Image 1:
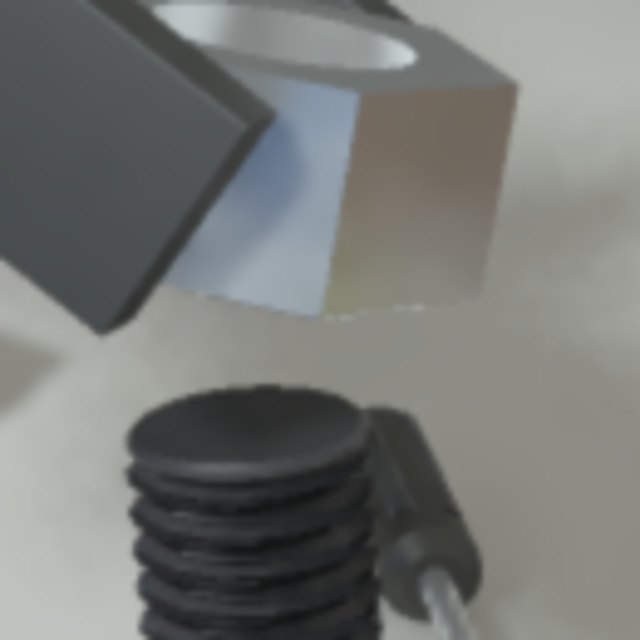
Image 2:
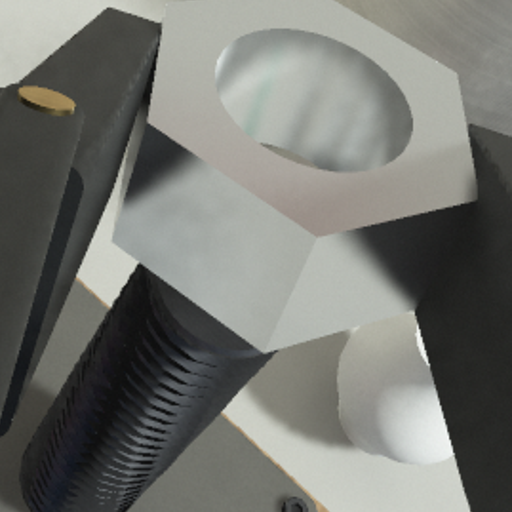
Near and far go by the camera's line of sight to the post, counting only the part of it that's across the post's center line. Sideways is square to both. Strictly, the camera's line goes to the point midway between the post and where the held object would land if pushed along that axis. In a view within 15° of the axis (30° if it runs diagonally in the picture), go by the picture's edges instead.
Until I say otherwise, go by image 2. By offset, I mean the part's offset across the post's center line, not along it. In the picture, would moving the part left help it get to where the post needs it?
No
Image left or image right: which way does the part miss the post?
Image left
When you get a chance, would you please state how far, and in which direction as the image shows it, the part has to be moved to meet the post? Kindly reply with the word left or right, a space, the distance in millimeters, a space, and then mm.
right 1 mm
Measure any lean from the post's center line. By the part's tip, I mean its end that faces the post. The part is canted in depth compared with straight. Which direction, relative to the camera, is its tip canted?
Toward the camera
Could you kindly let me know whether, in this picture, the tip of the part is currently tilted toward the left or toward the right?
The tip is tilted toward the right.
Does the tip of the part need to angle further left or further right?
Further left
